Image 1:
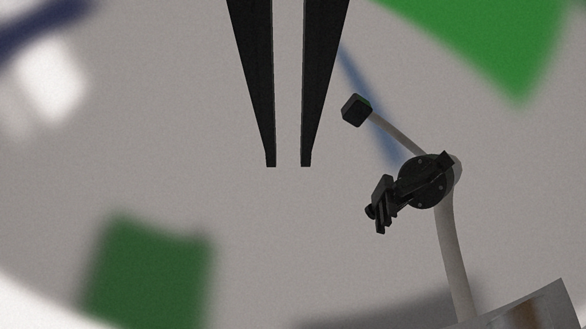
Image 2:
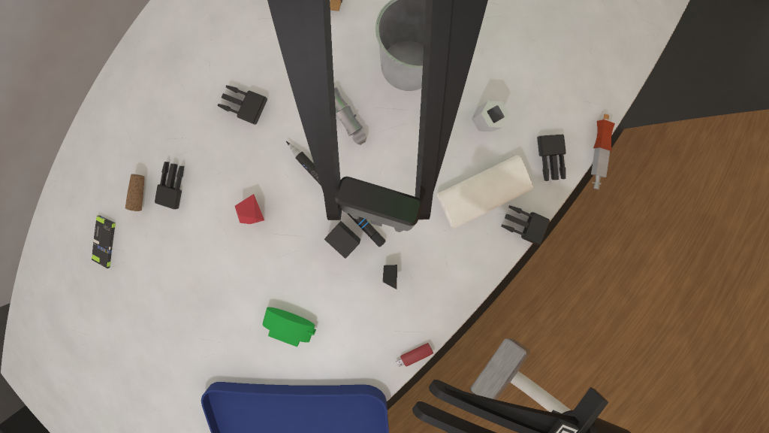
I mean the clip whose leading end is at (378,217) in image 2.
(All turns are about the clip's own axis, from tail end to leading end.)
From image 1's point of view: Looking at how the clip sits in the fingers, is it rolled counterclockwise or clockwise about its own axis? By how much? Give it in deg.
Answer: counterclockwise, 18 deg

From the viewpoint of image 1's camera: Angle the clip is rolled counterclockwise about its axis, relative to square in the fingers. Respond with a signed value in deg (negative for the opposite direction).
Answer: 18
